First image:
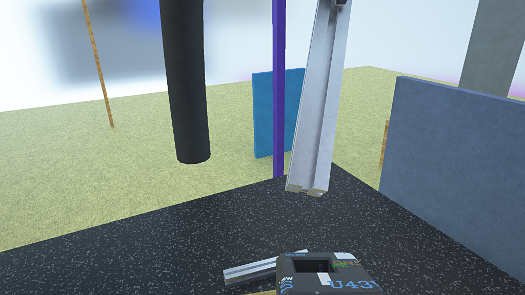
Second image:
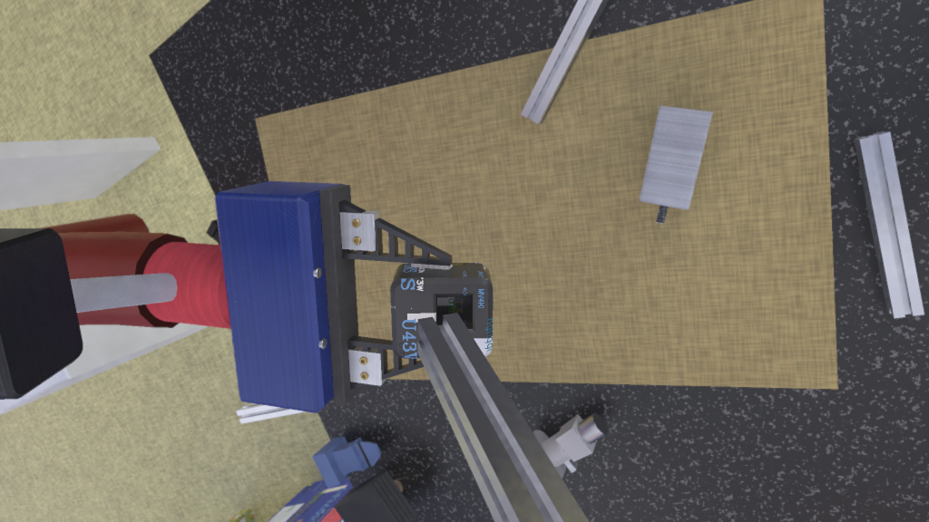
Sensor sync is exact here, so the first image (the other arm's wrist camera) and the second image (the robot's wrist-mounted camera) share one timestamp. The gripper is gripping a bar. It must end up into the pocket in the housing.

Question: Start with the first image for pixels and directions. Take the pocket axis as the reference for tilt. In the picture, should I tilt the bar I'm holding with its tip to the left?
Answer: No

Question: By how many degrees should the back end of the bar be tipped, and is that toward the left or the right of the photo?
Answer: 8°, toward the left.

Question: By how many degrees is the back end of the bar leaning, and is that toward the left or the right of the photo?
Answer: 8°, toward the right.

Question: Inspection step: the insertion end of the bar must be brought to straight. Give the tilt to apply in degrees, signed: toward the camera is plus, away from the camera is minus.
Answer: -20°

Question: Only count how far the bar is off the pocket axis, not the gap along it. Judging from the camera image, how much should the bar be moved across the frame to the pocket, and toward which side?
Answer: 3.4 mm toward the right

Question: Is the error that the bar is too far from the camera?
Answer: No

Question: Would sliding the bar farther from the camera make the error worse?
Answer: No
